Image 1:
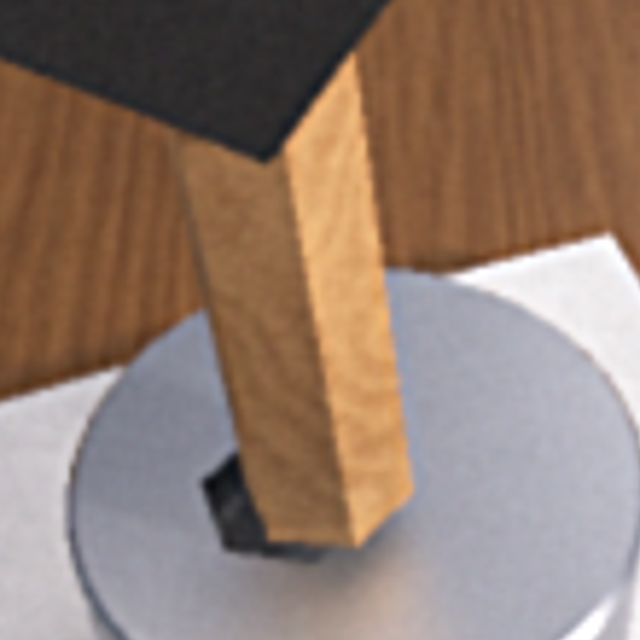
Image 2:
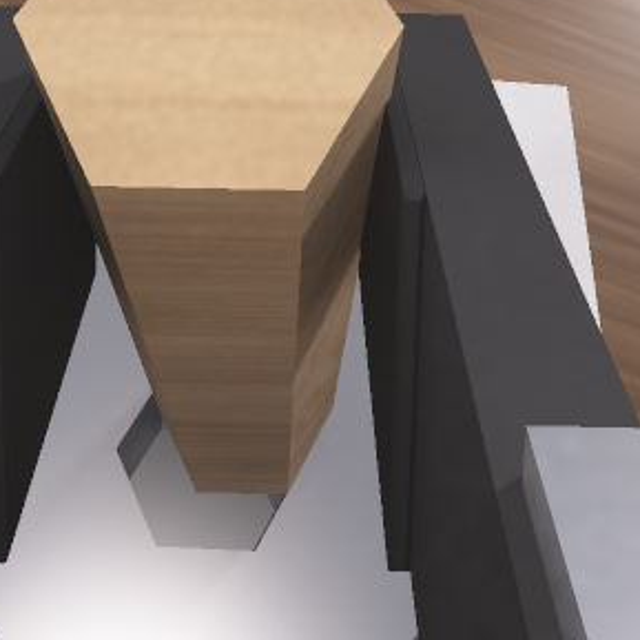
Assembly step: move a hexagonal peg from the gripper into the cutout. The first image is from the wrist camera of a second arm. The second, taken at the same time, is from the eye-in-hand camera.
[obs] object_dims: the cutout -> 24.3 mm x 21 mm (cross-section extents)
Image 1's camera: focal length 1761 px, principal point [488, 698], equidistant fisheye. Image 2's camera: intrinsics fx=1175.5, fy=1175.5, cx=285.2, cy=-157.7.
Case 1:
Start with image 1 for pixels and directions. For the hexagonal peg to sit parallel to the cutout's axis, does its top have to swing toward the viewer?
Yes
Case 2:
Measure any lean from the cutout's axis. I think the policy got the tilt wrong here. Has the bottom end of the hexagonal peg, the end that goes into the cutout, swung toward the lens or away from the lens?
toward
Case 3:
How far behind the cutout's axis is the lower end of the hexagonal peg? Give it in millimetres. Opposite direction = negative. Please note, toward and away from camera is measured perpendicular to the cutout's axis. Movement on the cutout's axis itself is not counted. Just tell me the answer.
-2.6
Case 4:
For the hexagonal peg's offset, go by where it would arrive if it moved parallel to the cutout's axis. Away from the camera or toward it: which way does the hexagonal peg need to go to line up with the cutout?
away
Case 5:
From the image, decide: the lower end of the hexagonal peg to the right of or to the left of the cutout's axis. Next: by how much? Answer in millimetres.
Right, 5.4 mm
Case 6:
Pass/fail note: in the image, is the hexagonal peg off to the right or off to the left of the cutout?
Off to the right
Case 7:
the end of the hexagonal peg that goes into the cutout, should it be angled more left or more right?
left
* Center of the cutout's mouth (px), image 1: [287, 494]
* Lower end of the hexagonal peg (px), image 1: [328, 486]
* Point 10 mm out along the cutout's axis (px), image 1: [281, 446]
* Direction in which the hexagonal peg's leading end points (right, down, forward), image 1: [0.06, 0.58, 0.81]
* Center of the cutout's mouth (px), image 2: [211, 453]
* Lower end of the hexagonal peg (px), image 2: [244, 407]
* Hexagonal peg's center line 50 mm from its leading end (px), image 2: [234, 294]
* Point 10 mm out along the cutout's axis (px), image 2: [217, 435]
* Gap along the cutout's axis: 4.0 mm
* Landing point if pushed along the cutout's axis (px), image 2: [242, 415]
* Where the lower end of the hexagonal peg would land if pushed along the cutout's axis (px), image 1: [330, 505]
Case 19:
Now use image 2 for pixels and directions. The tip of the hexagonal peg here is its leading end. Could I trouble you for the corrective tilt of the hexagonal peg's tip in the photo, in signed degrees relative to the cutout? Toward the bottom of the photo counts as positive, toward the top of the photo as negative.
+2°
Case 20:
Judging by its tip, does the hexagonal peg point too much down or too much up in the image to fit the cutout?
up
